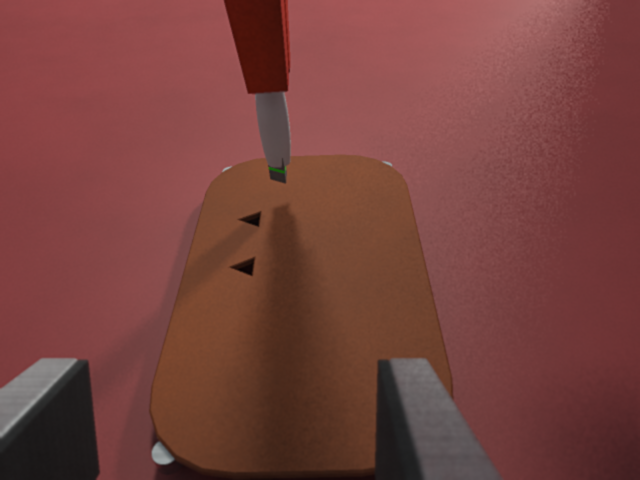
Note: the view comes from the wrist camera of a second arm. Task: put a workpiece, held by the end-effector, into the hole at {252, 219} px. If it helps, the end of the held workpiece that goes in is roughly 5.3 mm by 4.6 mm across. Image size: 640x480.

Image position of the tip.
[281, 178]
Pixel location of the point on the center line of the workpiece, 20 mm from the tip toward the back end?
[272, 113]
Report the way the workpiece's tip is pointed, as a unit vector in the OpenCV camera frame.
[0.07, 0.75, 0.65]
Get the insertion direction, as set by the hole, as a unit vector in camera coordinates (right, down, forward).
[0.04, 0.77, 0.63]
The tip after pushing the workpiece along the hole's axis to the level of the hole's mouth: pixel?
[283, 197]
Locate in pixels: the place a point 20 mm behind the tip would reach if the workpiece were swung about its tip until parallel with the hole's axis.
[274, 112]
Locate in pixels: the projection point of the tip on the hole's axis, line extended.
[250, 199]
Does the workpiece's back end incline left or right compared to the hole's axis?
Left
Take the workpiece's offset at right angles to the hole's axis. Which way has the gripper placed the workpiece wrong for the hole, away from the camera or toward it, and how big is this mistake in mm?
Away from the camera, 8 mm.
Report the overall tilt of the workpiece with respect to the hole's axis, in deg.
2°
